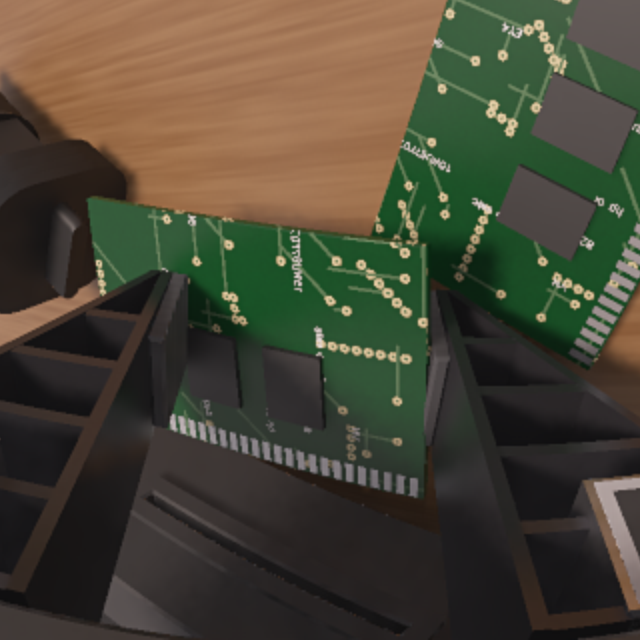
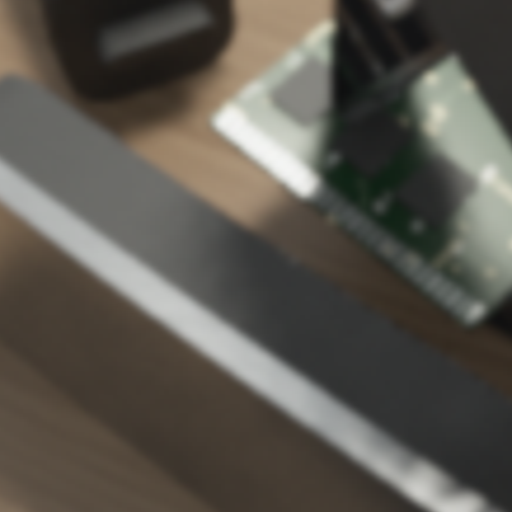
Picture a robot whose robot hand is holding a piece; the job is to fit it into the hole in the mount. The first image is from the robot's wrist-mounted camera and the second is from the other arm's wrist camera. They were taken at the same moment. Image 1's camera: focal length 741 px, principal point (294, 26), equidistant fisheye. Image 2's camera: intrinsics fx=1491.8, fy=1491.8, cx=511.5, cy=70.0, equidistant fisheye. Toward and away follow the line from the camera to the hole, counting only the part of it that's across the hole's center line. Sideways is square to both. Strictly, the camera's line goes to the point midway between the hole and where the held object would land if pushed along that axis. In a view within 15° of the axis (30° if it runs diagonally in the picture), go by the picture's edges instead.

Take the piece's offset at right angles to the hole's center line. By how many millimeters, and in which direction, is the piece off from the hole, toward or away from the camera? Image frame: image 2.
5 mm away from the camera

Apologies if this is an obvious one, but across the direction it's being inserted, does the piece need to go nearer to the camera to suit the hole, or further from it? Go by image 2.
nearer

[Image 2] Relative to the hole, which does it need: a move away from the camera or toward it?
toward
